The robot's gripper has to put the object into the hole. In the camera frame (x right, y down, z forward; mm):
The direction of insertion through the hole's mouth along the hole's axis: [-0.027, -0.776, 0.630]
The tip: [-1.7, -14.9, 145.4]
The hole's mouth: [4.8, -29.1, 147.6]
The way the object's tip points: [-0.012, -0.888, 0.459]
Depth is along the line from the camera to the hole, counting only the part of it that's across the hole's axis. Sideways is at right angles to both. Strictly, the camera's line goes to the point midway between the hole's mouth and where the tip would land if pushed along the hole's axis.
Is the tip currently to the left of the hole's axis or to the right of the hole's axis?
Left

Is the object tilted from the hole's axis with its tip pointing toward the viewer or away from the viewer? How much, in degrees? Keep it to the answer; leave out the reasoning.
12° toward

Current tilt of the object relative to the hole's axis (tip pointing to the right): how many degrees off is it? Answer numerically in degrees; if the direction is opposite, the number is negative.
1

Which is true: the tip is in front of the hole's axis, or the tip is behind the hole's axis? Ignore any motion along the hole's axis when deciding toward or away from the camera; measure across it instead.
Behind
